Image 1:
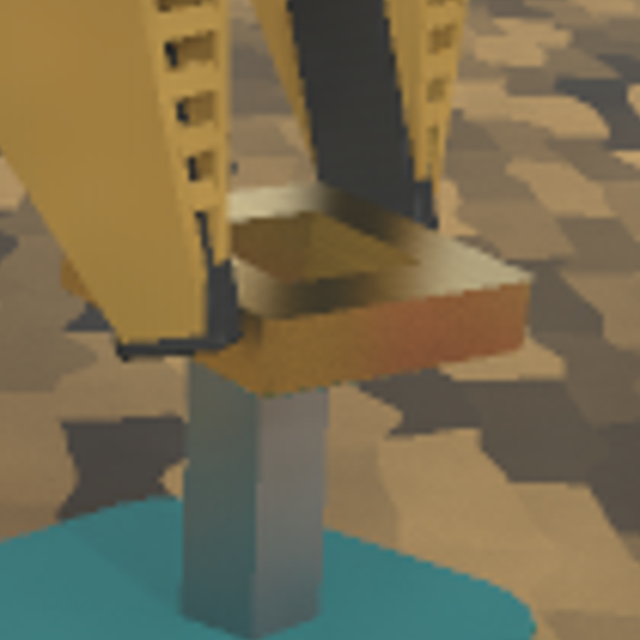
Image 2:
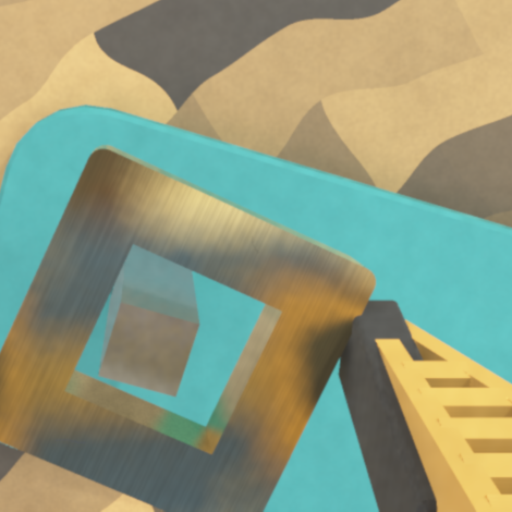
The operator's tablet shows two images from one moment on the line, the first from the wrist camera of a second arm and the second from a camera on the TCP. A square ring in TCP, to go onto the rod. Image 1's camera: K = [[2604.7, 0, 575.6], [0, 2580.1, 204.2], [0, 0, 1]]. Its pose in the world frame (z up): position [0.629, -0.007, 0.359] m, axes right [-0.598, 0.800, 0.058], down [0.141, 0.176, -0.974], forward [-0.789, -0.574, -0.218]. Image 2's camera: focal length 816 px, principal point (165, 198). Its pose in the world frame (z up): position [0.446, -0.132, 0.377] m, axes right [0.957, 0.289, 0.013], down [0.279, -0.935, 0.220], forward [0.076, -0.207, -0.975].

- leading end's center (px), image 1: (291, 318)
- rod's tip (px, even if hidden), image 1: (259, 356)
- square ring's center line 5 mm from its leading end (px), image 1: (298, 267)
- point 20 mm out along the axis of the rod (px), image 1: (266, 149)
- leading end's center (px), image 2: (169, 331)
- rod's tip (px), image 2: (148, 350)
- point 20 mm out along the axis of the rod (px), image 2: (147, 438)
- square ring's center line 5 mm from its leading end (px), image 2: (172, 344)
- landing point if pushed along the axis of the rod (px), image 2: (169, 314)
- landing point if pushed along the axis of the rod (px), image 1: (289, 369)
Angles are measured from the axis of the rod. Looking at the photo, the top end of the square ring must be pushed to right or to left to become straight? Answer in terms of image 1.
left
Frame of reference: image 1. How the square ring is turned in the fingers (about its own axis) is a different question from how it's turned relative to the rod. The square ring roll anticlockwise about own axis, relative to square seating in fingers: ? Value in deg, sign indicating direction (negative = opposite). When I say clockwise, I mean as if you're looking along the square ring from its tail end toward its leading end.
-25
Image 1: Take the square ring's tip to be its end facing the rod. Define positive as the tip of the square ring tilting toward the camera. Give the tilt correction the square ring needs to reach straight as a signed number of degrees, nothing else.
4
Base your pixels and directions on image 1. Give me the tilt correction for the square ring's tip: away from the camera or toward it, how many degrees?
Toward the camera, 4°
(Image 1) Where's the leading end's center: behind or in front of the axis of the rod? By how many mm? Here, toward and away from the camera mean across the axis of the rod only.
in front, 4 mm
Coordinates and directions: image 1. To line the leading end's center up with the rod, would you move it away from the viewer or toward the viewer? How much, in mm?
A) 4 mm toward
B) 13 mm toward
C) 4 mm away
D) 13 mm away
C
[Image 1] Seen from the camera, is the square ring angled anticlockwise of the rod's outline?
No
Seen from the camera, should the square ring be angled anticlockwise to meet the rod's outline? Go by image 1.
Yes
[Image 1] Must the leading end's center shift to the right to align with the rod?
no
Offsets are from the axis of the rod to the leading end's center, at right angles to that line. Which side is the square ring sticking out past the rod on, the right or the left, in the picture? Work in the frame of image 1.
right
